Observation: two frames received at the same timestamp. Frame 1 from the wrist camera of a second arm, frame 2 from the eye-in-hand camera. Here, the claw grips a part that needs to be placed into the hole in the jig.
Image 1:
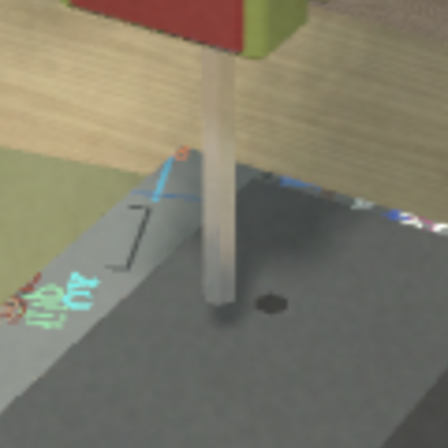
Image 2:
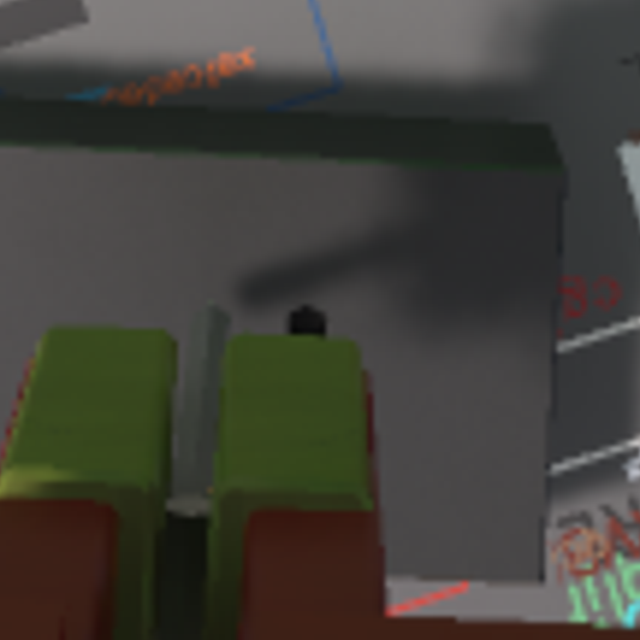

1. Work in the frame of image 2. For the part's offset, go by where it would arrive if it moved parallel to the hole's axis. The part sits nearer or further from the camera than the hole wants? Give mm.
Nearer, 1.5 mm.

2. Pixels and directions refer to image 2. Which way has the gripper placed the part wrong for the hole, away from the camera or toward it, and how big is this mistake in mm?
Toward the camera, 1.5 mm.

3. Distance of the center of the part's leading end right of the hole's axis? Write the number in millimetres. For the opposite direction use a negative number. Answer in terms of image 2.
-7.6

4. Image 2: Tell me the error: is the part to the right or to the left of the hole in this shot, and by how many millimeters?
To the left, 7.6 millimeters

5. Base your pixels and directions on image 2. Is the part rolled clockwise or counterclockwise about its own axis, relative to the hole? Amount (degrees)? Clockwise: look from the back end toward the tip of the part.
Hard to tell from this view: probably between 17 deg clockwise and 16 deg counterclockwise. I'd look again from closer, or from another side.

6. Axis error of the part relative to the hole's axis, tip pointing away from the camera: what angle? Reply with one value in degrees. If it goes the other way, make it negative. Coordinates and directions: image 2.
0
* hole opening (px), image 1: [271, 304]
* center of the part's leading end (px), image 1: [219, 297]
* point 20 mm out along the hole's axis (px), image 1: [272, 131]
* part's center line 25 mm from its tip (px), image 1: [218, 71]
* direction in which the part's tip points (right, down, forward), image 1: [-0.01, 0.82, 0.57]
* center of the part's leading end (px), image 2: [210, 324]
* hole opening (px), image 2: [306, 327]
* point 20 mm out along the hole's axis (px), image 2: [307, 415]
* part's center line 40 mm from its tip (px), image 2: [188, 528]
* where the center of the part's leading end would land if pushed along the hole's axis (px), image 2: [212, 305]
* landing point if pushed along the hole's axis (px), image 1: [220, 338]

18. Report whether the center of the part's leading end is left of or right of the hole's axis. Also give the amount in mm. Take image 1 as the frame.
left, 5.0 mm

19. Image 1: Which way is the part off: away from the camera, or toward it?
toward
